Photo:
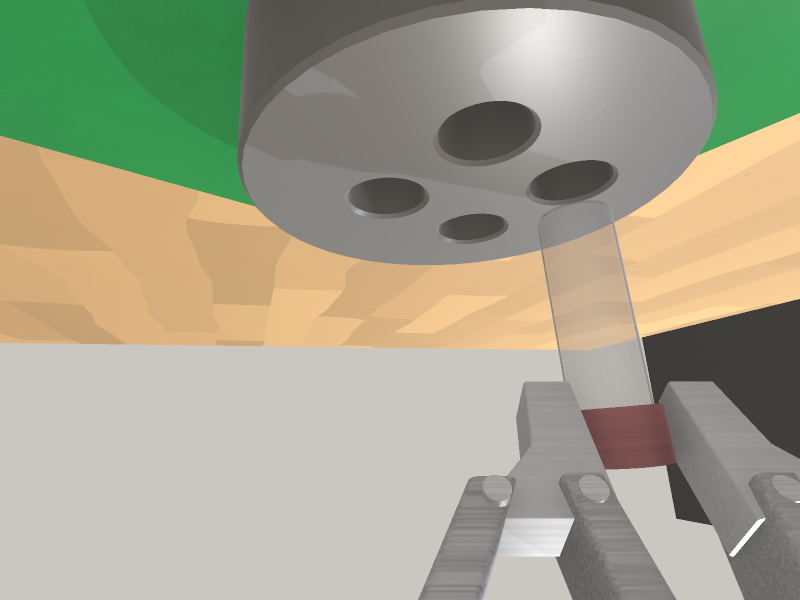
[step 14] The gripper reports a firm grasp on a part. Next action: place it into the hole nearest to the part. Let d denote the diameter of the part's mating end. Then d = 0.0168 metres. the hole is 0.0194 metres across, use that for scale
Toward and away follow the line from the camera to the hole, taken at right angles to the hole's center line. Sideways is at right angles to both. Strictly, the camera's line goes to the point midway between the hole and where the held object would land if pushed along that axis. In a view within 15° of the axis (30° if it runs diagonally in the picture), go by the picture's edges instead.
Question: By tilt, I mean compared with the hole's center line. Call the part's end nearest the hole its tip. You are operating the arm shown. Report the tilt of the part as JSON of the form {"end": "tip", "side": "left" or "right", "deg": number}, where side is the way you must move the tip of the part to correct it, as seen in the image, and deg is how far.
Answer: {"end": "tip", "side": "right", "deg": 1.7}
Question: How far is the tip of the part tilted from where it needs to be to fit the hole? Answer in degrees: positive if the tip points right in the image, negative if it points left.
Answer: -1.7°
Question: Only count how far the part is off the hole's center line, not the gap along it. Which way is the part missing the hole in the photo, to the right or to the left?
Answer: It's missing it to the left.
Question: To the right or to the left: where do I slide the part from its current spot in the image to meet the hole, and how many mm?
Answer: To the right, 1 mm
